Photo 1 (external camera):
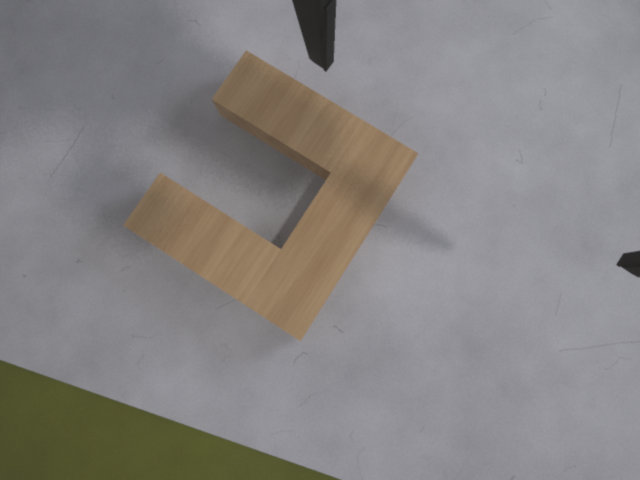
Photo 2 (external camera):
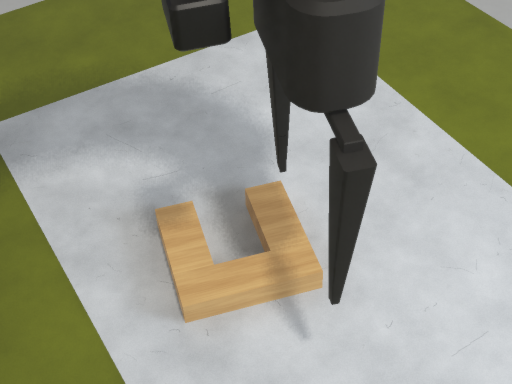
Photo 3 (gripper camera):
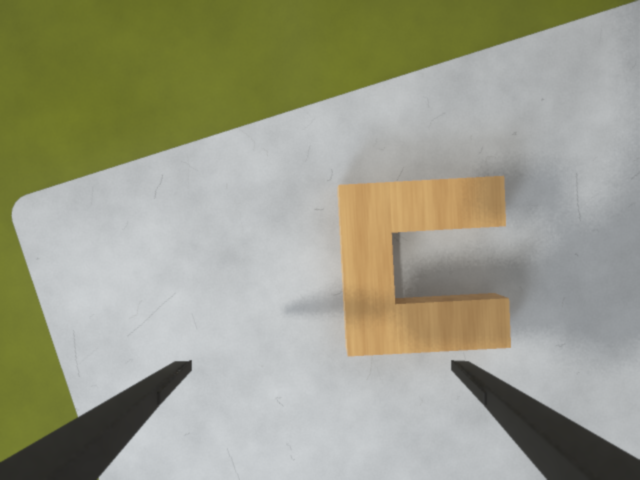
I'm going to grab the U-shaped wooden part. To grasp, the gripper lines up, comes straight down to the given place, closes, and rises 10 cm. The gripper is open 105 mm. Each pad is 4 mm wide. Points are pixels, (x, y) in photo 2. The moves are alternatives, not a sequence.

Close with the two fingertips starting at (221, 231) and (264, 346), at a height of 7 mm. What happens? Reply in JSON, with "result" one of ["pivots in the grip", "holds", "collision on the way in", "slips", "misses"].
{"result": "holds"}

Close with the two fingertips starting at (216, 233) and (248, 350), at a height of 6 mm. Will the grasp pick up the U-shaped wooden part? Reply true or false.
true

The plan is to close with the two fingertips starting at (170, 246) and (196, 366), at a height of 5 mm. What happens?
A finger hits the U-shaped wooden part on the way in.
